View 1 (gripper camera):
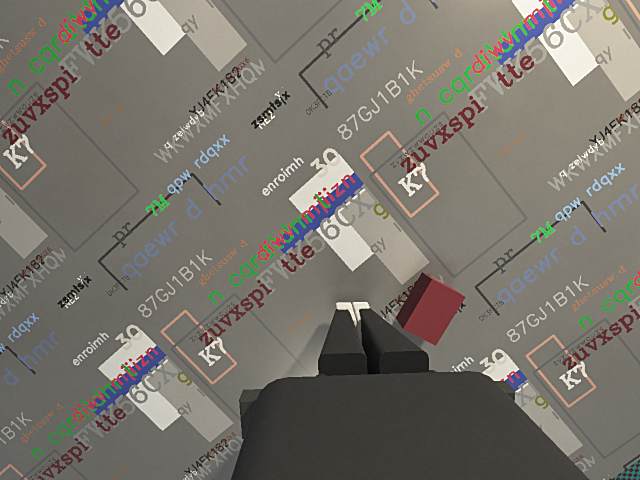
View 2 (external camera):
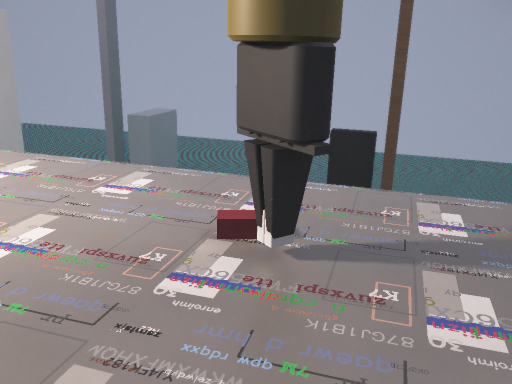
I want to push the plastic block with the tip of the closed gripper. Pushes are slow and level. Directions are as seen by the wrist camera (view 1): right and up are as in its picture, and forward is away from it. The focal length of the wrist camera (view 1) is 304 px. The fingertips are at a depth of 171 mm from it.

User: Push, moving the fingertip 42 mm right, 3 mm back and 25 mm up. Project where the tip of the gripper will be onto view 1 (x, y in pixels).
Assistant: [429, 275]

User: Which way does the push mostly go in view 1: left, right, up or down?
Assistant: right

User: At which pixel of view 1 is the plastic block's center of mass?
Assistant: [428, 307]

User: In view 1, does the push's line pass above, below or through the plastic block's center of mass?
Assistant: Above it

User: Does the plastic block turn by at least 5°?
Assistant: Yes

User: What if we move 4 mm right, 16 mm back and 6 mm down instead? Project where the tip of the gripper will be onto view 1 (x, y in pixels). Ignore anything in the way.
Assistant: [362, 339]

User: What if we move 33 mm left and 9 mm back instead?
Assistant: [292, 324]
